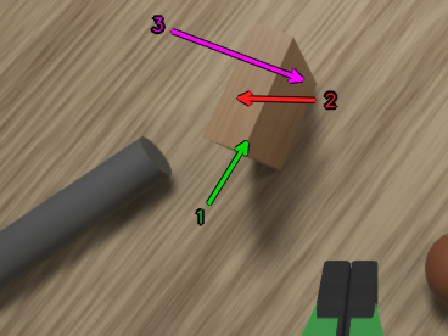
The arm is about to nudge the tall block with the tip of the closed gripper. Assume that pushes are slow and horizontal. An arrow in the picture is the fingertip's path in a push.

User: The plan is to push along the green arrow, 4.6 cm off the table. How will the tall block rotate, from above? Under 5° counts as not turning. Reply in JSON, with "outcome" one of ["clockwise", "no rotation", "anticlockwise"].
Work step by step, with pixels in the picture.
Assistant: The push goes from [209, 203] to [246, 143].
In the picture, it goes mostly up.
The center of mass is at [269, 105].
The push's line passes through the center of mass.
Pushing up, through the center of mass, slides it with almost no turn.
Answer: {"outcome": "no rotation"}
